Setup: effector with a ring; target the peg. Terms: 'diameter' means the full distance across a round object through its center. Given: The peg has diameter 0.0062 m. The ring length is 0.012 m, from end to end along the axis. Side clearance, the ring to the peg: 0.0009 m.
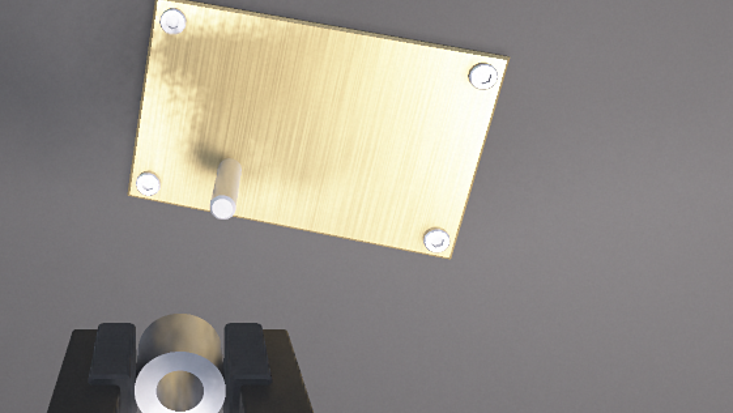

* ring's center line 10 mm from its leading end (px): [180, 384]
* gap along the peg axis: 43.7 mm
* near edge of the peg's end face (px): [224, 199]
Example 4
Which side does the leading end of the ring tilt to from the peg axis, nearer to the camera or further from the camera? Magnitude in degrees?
2 deg further
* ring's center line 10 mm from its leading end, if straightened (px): [172, 384]
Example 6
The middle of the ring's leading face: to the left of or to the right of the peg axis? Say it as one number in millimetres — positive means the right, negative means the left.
-2.6
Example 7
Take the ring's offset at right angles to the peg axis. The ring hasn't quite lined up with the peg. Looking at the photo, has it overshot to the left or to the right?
It has overshot to the left.
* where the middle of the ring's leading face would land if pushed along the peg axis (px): [204, 241]
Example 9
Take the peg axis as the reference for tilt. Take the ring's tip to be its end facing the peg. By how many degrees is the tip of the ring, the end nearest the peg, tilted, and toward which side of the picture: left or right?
7° to the left
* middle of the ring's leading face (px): [180, 349]
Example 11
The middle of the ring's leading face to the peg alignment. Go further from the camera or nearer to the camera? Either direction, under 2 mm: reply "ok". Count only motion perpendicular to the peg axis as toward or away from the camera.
nearer
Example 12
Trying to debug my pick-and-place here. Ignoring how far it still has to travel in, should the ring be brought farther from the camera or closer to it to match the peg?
Closer
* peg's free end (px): [222, 208]
